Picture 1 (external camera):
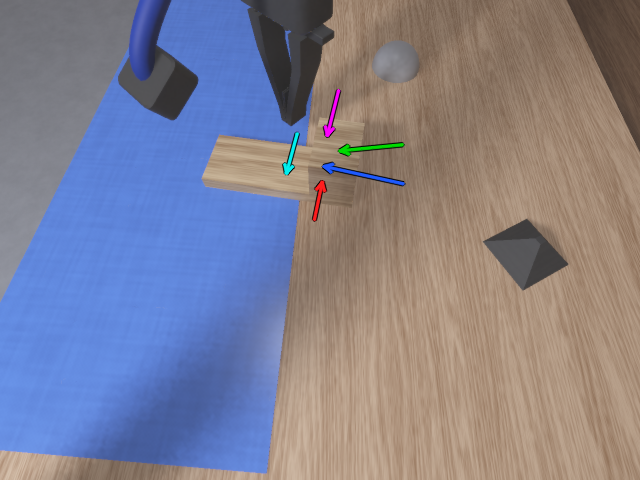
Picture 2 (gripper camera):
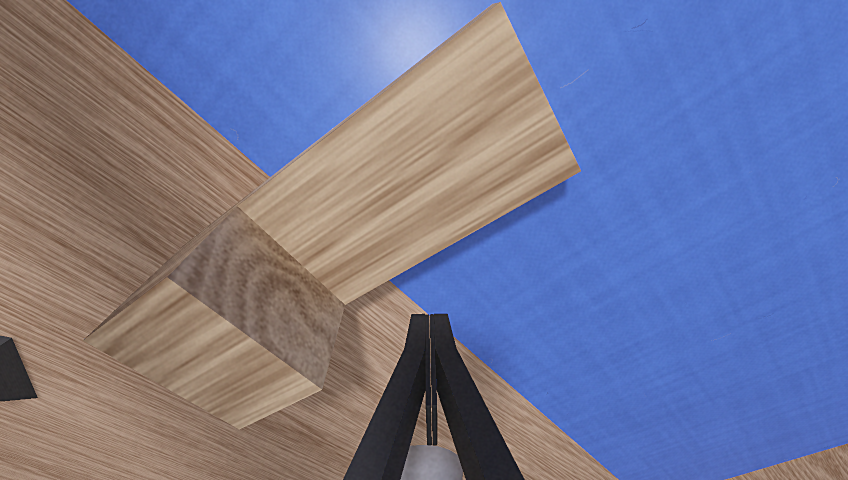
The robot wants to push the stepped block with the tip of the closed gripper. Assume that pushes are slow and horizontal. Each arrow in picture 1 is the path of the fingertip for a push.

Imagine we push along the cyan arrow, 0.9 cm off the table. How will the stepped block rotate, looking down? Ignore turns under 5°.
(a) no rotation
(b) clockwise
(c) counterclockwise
c
